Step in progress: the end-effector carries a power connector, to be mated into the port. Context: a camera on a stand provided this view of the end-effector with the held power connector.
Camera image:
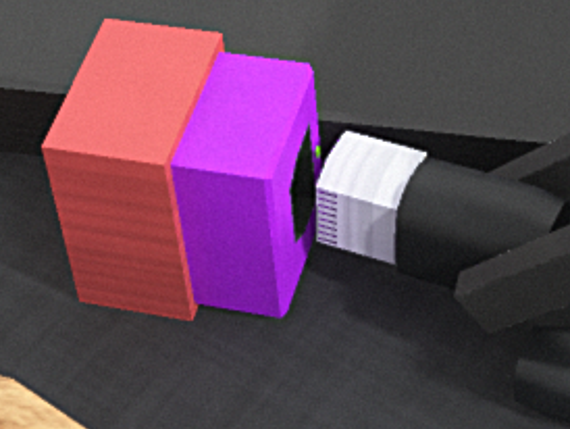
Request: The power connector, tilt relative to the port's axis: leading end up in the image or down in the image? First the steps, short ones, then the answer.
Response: Leading end at [330, 191]
30 mm back along its center line: [494, 238]
If it were straight, that would be at [503, 217]
The difference has a component of 21.9 px down in the image
At about 5.97 px/mm, that's 21.9 / 5.97 = 3.7 mm
Its rear end leans asin(3.7 / 30) = 7° that way, so its leading end points up in the image
Answer: Up

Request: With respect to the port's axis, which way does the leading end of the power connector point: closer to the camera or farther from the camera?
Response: Farther

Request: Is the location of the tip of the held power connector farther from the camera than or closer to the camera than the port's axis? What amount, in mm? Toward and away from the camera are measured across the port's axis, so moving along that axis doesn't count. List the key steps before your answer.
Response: Leading end at [330, 191], port at [302, 189]
Gap along the axis ≈ 4.2 mm
Pushed straight in, it lands at [307, 188]
Its miss has a component of 4.4 px farther from the camera
Scale that way ≈ 1.33 px/mm
Offset = 4.4 / 1.33 = 3.3 mm
Answer: Farther, 3.3 mm
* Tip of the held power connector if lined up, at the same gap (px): [326, 192]
